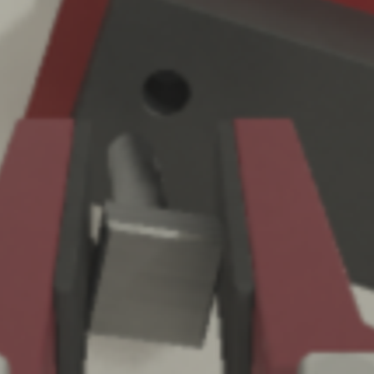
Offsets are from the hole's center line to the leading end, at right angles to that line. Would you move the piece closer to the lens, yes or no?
Yes
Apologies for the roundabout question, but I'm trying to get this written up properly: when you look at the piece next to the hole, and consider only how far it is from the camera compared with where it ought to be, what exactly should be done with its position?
Move it closer to the camera
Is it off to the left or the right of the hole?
left
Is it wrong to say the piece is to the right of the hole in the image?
Yes
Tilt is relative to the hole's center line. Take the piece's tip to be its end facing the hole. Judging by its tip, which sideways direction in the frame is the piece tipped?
Left
